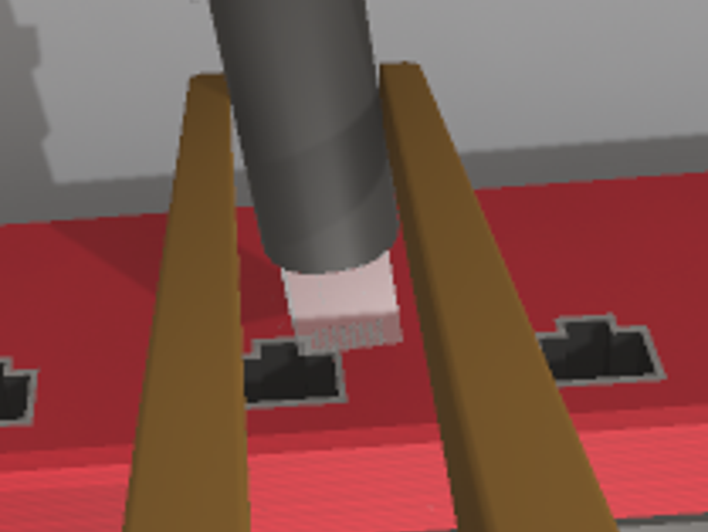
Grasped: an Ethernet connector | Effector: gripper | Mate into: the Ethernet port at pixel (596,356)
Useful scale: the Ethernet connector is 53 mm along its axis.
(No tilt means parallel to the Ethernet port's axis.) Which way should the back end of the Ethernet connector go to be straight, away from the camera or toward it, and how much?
Away from the camera, 1.5 degrees.
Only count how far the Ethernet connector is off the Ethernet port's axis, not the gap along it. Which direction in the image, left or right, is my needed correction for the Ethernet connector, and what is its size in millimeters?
Right, 28 mm
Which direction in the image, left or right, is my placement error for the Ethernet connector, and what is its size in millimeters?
Left, 28 mm
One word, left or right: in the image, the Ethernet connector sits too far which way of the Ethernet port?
left
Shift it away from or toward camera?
Away
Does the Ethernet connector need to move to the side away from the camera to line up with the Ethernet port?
Yes
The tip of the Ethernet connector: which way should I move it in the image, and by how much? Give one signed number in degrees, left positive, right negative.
5.5°
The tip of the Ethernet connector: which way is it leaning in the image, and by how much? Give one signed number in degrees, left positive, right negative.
-5.5°
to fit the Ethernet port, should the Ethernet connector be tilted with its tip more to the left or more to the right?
left
